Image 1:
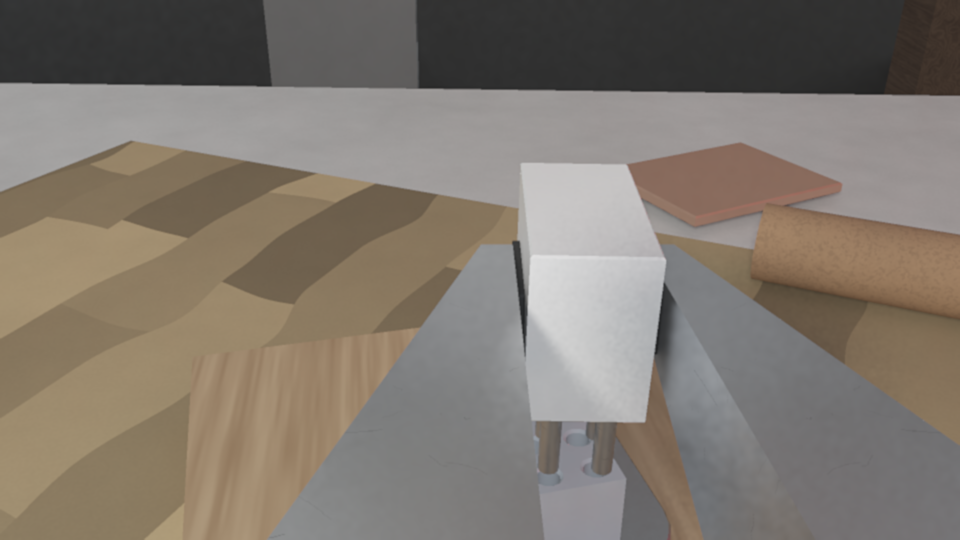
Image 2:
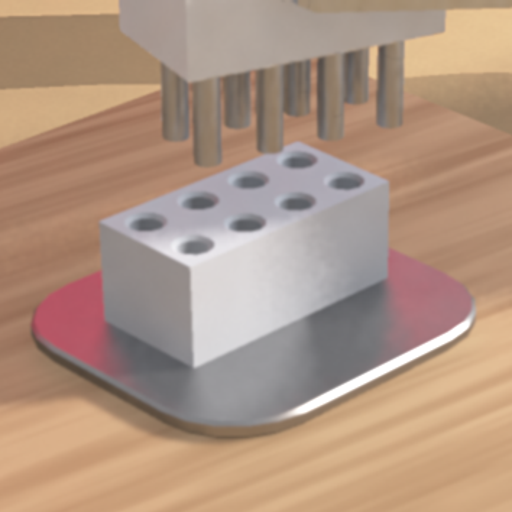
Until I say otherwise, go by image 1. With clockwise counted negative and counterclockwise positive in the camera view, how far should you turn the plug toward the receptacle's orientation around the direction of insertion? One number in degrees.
+15.0°

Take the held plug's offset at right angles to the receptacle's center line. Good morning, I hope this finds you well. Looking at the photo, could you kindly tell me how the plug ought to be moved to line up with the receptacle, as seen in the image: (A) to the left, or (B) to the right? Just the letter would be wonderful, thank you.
A

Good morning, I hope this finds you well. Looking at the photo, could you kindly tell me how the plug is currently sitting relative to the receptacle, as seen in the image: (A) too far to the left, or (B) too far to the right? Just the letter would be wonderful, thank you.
B

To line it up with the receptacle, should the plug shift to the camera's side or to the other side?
the other side

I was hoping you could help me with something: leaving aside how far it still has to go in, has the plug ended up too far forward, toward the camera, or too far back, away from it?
forward
